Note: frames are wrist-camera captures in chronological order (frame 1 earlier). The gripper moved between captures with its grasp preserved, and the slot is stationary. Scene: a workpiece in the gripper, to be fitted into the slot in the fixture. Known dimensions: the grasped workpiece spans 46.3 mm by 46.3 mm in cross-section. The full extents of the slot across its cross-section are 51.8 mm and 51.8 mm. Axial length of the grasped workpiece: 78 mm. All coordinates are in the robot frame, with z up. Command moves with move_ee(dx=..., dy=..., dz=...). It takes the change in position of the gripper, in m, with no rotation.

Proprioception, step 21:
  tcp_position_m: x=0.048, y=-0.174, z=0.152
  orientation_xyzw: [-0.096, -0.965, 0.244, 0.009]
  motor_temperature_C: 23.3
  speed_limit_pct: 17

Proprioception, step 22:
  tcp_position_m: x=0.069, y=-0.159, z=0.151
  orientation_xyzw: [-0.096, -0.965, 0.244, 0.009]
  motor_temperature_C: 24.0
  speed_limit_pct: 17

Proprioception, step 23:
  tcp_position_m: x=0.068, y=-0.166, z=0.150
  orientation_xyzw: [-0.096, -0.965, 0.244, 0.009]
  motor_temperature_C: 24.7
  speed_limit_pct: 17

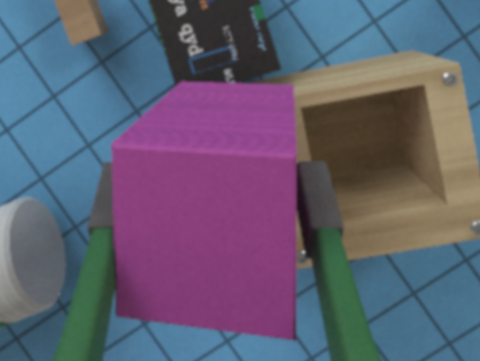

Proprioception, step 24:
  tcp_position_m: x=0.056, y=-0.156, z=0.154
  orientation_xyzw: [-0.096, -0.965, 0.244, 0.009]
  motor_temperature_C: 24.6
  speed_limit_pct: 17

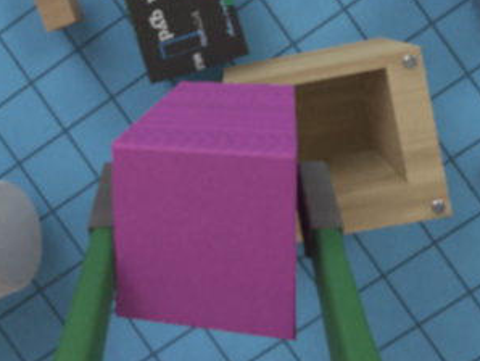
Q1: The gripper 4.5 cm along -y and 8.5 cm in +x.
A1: move_ee(dx=0.085, dy=-0.045, dz=0.000)
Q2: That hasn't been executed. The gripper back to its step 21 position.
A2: move_ee(dx=-0.008, dy=-0.018, dz=-0.002)
